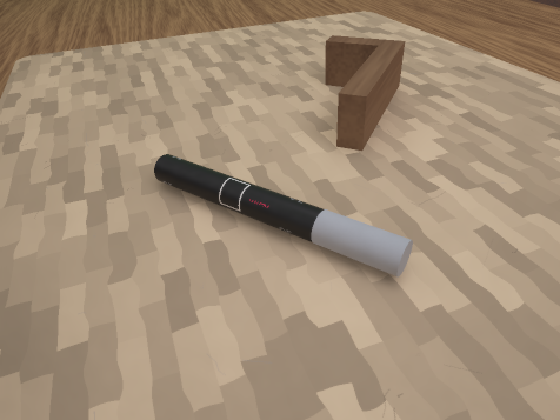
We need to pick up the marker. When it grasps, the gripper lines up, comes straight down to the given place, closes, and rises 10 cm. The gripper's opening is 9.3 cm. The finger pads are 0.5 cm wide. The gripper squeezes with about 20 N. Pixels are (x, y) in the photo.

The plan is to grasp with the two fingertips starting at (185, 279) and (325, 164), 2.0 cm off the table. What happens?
The fingers miss it, and close on air.
